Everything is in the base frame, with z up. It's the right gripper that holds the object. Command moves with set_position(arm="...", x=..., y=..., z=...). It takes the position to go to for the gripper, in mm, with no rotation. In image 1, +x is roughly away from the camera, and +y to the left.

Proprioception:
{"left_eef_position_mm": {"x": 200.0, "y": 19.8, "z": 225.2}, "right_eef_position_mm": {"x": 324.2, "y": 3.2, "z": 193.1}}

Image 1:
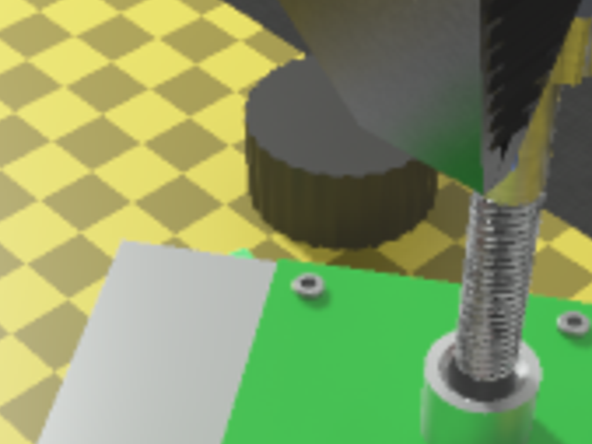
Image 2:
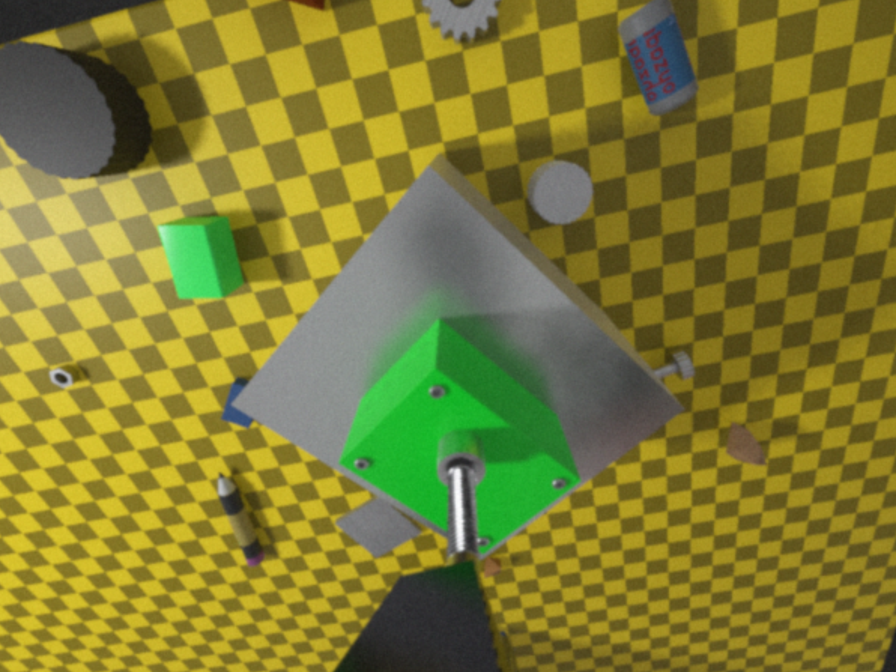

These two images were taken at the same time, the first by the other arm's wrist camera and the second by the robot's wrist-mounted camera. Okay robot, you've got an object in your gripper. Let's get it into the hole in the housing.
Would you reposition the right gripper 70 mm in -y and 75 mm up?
set_position(arm="right", x=324.2, y=-66.8, z=268.1)

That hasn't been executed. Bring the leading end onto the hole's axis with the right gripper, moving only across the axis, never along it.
set_position(arm="right", x=324.1, y=3.4, z=193.1)
